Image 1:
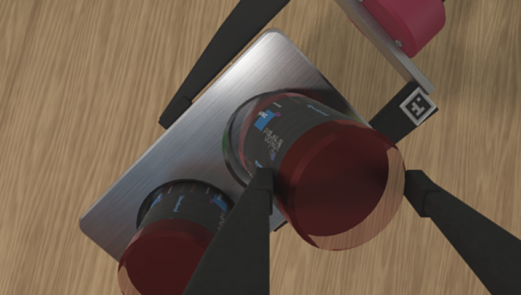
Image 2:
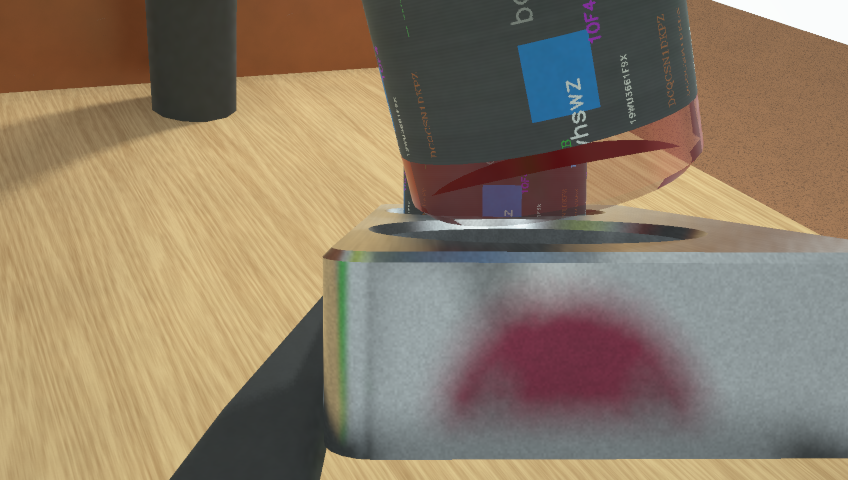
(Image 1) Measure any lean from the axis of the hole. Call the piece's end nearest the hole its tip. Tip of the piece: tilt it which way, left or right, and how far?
19° to the right
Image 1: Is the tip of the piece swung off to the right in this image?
No.
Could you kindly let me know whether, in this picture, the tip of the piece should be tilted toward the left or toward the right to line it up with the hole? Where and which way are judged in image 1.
The tip should be tilted toward the right.
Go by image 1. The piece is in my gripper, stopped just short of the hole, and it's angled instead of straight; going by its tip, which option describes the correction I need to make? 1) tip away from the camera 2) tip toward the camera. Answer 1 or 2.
1
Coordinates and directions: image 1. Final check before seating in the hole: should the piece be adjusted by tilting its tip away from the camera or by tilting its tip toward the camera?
It should be adjusted by tilting its tip 3° away from the camera.
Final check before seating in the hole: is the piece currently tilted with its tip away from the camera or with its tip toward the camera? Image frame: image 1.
It is tilted with its tip 3° toward the camera.
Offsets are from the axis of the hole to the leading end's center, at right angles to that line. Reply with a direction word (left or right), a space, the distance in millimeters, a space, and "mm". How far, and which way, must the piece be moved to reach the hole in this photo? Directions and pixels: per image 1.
left 3.5 mm
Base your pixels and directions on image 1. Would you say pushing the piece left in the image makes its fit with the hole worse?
No
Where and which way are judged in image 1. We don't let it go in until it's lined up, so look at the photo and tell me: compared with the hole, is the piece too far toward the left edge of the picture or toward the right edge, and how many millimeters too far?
Toward the right edge, 3.5 mm
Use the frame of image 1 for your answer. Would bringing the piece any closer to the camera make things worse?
Yes
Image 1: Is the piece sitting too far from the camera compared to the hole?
No
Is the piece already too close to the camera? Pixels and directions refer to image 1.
Yes
